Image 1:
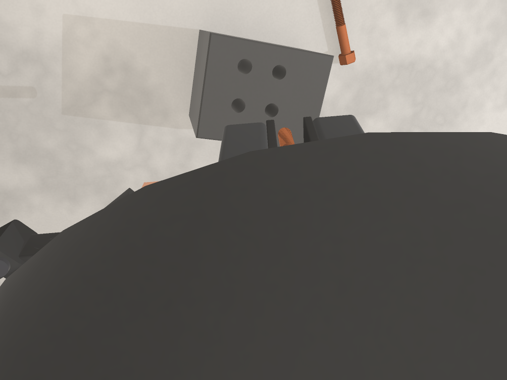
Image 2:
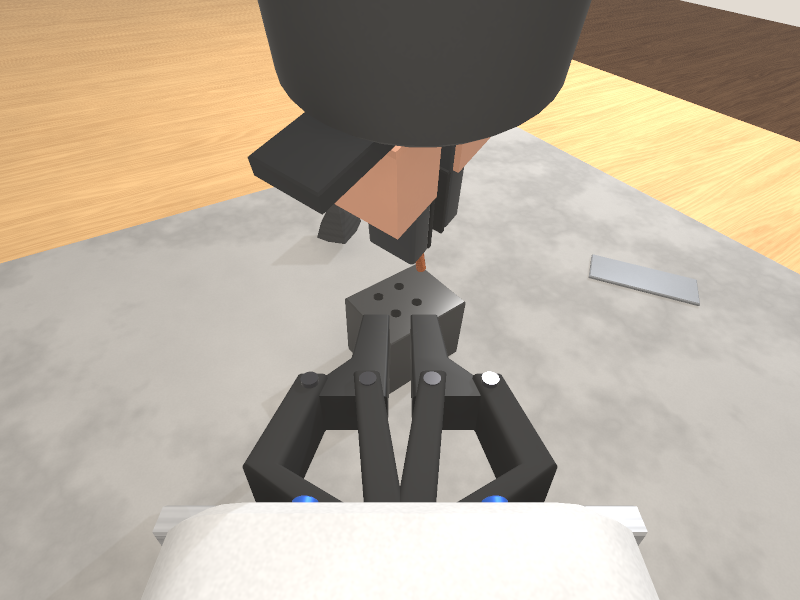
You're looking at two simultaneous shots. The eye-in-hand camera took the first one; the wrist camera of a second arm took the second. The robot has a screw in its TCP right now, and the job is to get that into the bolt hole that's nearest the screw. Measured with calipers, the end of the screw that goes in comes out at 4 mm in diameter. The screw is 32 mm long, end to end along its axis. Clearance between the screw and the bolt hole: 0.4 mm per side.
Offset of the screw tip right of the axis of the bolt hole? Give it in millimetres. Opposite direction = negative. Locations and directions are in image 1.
-1.9
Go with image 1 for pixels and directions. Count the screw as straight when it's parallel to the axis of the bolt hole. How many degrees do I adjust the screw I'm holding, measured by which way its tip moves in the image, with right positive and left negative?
-13°
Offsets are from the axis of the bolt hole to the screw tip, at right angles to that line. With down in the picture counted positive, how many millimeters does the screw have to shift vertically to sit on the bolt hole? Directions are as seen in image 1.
-2.2 mm
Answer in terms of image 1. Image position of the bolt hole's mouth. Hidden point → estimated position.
(271, 110)
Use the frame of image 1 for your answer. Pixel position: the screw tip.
(284, 133)
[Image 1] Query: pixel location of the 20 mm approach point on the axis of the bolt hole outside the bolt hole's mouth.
(289, 124)
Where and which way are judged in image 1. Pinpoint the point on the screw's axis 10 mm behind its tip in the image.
(286, 143)
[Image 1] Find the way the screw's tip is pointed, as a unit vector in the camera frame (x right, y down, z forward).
[0.02, -0.38, 0.92]
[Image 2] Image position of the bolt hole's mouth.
(416, 302)
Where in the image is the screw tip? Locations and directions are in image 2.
(421, 268)
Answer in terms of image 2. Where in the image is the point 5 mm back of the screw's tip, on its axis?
(420, 260)
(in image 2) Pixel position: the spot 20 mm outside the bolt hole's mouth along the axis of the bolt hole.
(419, 267)
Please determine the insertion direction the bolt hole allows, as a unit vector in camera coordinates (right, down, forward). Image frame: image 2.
[-0.03, 0.72, 0.70]
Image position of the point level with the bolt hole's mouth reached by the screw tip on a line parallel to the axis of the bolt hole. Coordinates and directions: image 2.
(417, 306)
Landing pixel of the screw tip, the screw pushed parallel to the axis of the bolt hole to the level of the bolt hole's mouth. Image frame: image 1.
(266, 117)
